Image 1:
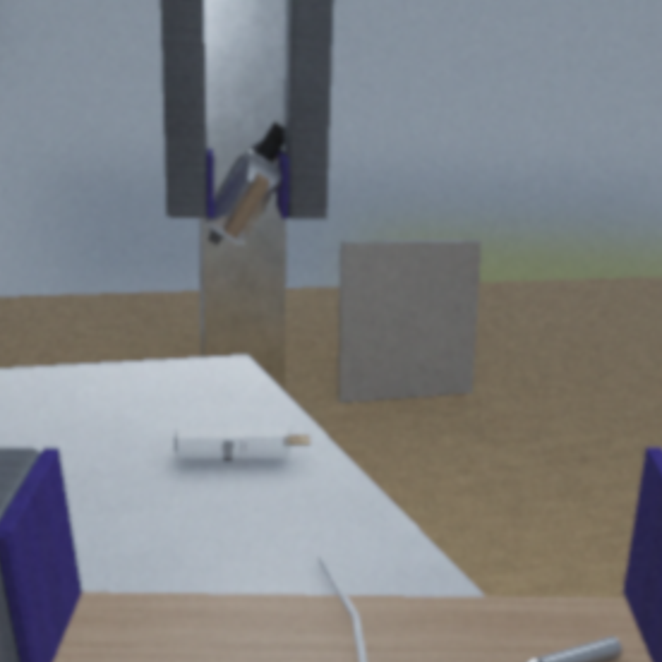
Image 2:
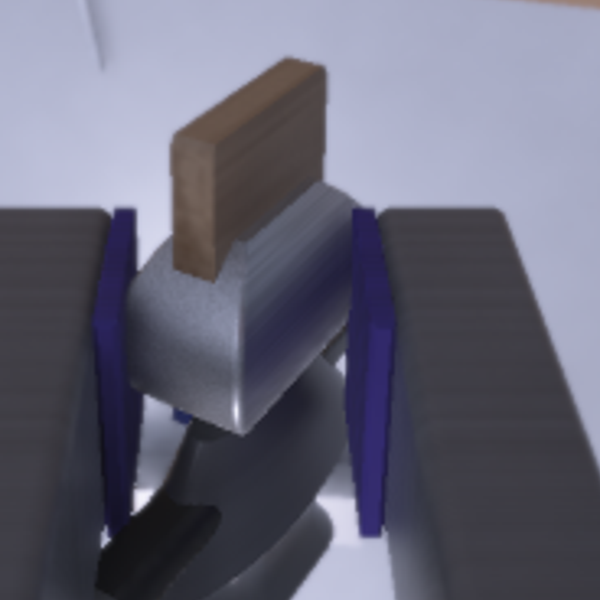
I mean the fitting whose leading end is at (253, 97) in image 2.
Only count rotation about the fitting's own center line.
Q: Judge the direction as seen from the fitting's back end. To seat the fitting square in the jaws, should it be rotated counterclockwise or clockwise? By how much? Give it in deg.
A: 31° clockwise
